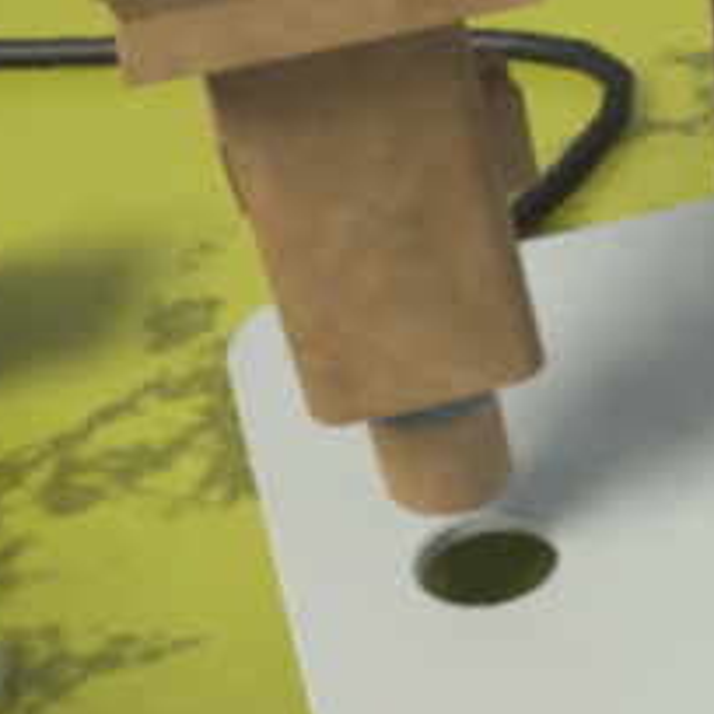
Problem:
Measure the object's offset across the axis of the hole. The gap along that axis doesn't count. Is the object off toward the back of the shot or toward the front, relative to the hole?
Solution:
Toward the back
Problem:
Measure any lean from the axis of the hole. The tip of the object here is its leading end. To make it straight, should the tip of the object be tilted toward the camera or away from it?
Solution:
The tip should be tilted 2.1° away from the camera.
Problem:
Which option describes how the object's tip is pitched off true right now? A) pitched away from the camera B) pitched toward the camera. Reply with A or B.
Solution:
B
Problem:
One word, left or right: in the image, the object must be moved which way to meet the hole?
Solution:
right
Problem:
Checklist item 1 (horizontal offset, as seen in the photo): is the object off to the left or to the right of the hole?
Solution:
Left
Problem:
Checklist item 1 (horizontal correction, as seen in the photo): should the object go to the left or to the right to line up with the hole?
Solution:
Right
